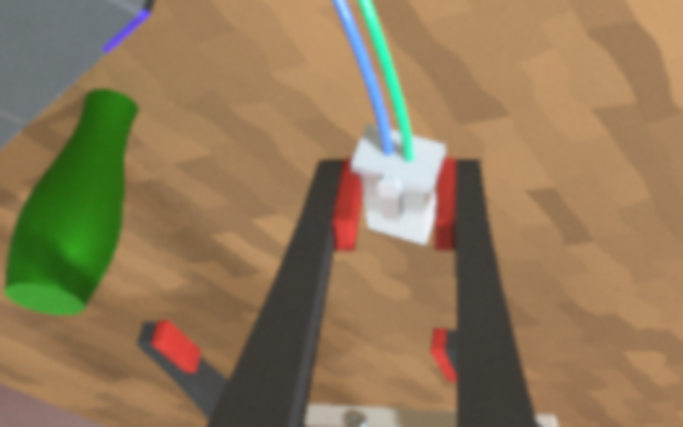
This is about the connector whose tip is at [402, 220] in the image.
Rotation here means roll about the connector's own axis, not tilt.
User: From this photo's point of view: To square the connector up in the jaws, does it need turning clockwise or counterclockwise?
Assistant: counterclockwise

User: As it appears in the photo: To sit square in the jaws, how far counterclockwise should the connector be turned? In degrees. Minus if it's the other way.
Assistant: 17

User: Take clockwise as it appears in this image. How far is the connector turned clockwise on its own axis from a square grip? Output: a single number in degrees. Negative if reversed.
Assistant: 17

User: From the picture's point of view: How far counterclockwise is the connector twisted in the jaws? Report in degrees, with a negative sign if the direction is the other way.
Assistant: -17

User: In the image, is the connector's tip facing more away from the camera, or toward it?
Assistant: away
